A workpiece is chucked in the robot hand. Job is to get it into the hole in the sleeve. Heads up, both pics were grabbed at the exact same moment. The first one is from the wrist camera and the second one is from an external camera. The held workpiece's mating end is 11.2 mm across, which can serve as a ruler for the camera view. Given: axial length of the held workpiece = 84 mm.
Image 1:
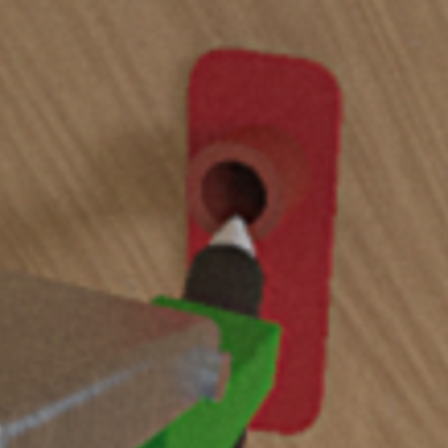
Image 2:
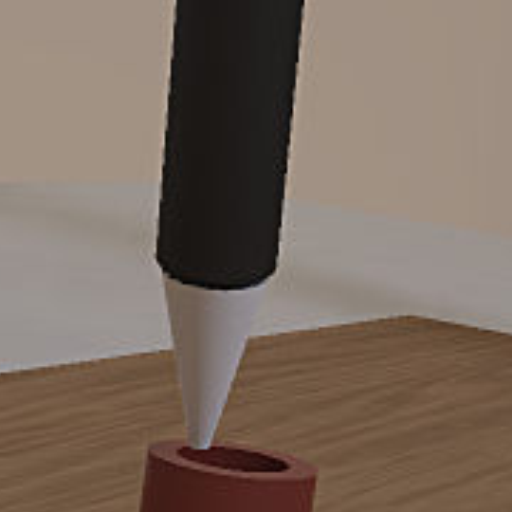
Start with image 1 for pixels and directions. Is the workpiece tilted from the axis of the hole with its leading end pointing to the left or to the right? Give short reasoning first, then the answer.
Leading end at [236, 224]
30 mm back along its center line: [221, 303]
If it were straight, that would be at [182, 269]
The difference has a component of 32.8 px to the right
At about 6.24 px/mm, that's 32.8 / 6.24 = 5.3 mm
Its tail end leans asin(5.3 / 30) = 10° that way, so its leading end points to the left
Answer: left

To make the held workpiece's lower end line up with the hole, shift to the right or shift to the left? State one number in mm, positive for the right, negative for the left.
-0.3

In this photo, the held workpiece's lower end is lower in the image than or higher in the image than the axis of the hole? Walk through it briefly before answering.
Leading end at [236, 224], hole at [234, 194]
Gap along the axis ≈ 1.6 mm
Pushed straight in, it lands at [238, 222]
Its miss has a component of 28.1 px toward the bottom of the picture
Scale that way ≈ 5.55 px/mm
Offset = 28.1 / 5.55 = 5.1 mm
Answer: lower

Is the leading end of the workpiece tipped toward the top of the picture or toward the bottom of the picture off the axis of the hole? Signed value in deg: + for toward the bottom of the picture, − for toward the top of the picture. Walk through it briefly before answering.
Leading end at [236, 224]
30 mm back along its center line: [221, 303]
If it were straight, that would be at [182, 269]
The difference has a component of 35.7 px toward the bottom of the picture
At about 6.24 px/mm, that's 35.7 / 6.24 = 5.7 mm
Its tail end leans asin(5.7 / 30) = 11° that way, so its leading end points toward the top of the picture
Answer: -11
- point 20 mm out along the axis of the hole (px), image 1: [199, 219]
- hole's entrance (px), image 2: [232, 458]
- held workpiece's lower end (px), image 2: [199, 445]
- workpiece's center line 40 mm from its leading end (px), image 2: [232, 81]
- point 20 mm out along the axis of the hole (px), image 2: [258, 275]
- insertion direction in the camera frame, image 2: [-0.12, 0.98, 0.14]
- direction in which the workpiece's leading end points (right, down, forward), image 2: [-0.05, 0.92, 0.38]
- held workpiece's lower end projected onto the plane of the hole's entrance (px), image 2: [197, 460]

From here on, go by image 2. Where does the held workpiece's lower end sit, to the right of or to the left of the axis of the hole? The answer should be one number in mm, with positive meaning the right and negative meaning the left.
-3.7

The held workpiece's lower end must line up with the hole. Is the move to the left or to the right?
right
